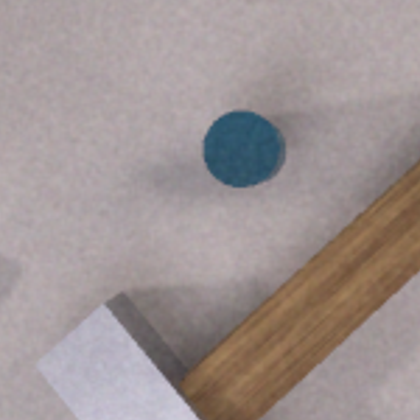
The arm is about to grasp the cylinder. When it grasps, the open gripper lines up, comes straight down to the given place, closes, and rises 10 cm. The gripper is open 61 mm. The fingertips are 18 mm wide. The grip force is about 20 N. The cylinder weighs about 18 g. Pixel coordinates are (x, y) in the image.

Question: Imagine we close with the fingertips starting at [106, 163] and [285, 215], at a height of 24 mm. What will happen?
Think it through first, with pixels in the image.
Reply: Way in: clear.
The fingers overlap it by 22 mm from their tips.
They meet a corner or a slope.
That's too steep for friction to hold.
Answer: It slips out as the fingers close.
